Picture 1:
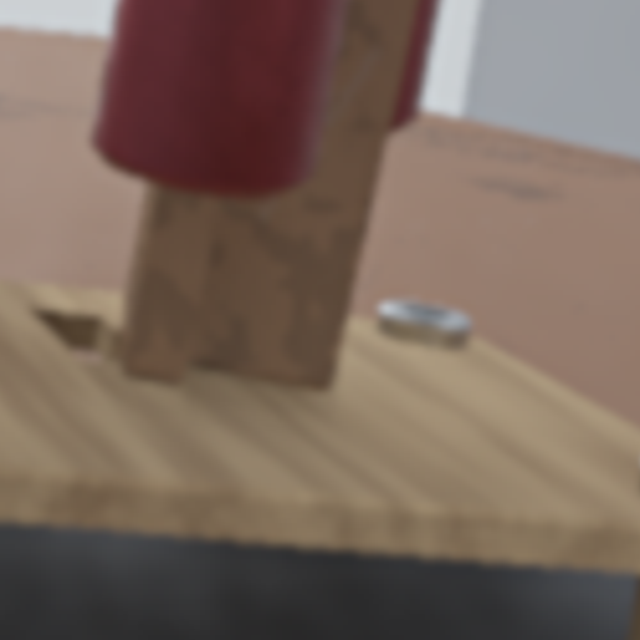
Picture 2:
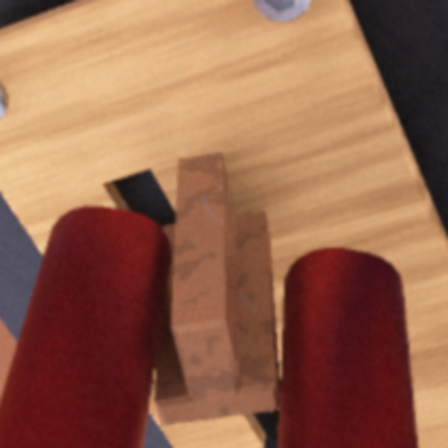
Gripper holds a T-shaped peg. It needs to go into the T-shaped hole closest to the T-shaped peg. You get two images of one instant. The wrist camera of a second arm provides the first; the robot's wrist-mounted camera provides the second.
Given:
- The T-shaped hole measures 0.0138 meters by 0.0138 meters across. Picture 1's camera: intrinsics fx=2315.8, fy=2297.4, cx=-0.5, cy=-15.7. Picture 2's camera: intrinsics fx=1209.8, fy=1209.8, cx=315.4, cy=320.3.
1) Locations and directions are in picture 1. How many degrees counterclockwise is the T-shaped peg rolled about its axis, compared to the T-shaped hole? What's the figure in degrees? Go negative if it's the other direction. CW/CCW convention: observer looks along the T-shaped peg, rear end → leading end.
-14.7
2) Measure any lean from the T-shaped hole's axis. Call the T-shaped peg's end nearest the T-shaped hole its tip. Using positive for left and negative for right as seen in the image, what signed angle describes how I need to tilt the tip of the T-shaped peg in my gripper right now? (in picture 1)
-2.5°
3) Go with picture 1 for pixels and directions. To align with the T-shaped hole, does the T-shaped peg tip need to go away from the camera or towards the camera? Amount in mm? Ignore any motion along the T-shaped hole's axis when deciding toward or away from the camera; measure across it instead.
Away, 7.9 mm
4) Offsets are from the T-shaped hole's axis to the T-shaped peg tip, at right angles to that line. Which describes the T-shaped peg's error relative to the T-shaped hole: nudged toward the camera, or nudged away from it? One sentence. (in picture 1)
It's nudged toward the camera.
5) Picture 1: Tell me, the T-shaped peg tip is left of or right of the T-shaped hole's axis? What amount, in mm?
Right, 4.1 mm
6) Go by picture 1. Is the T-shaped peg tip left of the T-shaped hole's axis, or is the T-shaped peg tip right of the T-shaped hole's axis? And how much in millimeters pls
Right, 4.1 mm
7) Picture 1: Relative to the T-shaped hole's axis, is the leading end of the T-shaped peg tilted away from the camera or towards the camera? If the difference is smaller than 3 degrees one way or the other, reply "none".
Away
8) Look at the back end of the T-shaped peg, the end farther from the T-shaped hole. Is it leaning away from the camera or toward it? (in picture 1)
Toward it
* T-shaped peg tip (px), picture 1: x=224, y=360
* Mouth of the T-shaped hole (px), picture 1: x=157, y=342
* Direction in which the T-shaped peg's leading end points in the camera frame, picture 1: [-0.17, 0.96, 0.21]
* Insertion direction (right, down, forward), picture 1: [-0.15, 0.99, 0.05]
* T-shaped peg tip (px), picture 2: x=210, y=197
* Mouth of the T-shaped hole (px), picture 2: x=152, y=220
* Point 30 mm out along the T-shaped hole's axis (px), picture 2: x=99, y=389
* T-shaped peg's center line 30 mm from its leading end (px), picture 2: x=210, y=356
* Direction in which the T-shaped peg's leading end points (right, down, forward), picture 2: [-0.07, -0.61, 0.79]
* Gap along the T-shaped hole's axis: 1.1 mm
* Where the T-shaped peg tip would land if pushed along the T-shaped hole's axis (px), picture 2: x=211, y=192
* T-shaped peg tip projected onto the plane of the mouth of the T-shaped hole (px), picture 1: x=221, y=379
